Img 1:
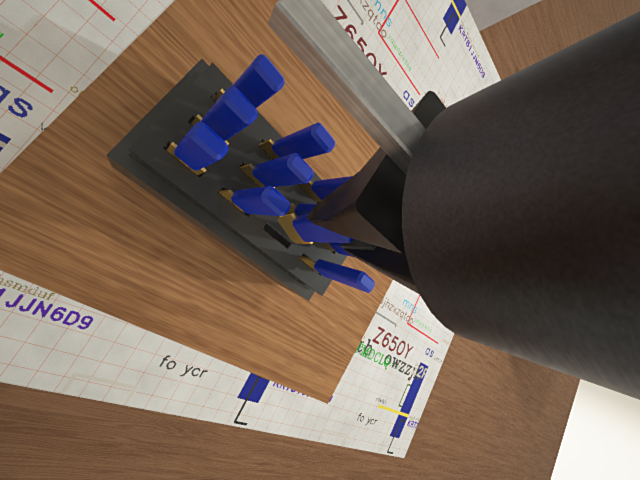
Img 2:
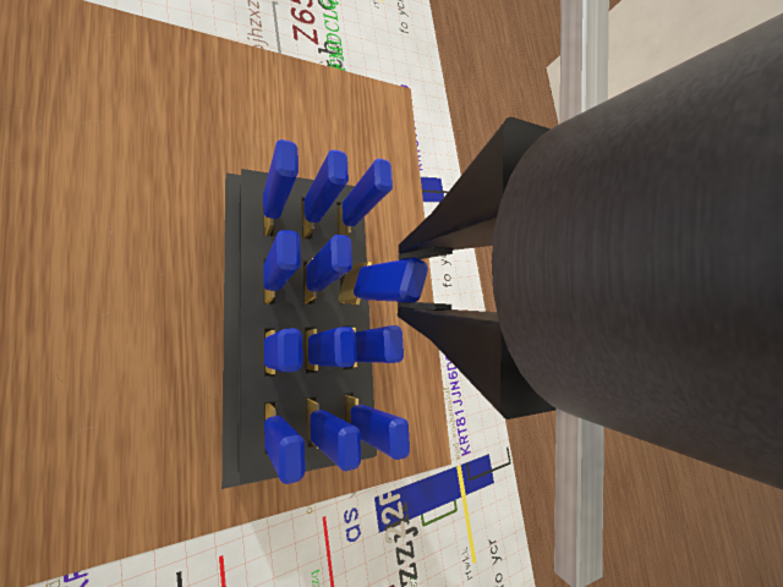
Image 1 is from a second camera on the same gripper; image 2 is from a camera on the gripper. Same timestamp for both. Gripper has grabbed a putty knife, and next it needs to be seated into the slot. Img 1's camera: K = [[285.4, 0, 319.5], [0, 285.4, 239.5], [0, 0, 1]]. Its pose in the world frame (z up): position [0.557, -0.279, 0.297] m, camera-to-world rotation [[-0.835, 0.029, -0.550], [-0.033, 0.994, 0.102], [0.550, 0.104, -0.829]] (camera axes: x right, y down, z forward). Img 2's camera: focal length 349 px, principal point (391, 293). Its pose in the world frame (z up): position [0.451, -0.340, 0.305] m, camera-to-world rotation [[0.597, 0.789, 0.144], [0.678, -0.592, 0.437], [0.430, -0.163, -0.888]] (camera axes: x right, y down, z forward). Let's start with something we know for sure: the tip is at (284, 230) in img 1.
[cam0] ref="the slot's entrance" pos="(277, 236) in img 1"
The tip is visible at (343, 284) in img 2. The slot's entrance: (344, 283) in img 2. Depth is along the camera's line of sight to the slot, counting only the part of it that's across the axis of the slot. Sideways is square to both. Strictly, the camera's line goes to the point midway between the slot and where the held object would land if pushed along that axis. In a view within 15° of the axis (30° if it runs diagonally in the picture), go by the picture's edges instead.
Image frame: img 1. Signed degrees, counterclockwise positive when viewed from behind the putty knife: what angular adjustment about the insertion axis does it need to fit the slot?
+17
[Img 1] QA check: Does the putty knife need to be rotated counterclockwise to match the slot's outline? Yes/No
Yes
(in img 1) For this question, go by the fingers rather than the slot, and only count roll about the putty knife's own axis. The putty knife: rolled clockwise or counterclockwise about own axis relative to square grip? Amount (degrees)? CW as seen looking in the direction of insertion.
Clockwise, 17°
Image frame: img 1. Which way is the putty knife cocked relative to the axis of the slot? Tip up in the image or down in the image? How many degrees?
Down, 4°
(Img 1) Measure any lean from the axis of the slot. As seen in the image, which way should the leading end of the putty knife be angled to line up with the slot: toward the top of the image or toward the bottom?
top
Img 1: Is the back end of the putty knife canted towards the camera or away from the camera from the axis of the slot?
Towards
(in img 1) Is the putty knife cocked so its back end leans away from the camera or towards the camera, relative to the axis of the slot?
Towards
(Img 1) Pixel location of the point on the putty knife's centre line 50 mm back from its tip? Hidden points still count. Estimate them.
(312, 228)
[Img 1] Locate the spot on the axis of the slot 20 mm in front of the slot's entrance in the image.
(289, 238)
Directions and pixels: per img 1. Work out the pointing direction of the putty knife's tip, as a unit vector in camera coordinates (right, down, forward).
[-0.43, 0.00, 0.90]
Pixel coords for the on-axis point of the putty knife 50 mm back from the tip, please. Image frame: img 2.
(375, 282)
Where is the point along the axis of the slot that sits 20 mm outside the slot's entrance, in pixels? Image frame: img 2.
(354, 276)
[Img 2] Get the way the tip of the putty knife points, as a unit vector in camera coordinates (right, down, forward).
[-0.43, 0.00, 0.90]
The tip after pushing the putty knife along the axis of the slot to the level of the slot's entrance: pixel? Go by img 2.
(337, 287)
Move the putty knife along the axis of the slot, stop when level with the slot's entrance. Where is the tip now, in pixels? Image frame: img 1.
(278, 229)
